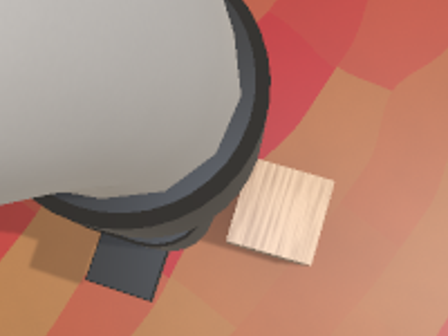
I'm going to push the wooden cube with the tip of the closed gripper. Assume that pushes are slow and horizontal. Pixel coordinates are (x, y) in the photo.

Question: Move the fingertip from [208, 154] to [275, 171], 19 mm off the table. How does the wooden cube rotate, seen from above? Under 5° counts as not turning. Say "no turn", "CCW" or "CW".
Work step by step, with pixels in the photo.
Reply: In the photo, it goes mostly right.
The center of mass is at [278, 213].
The push's line passes above the center of mass.
Pushing right, above the center of mass, turns it clockwise.
Answer: CW
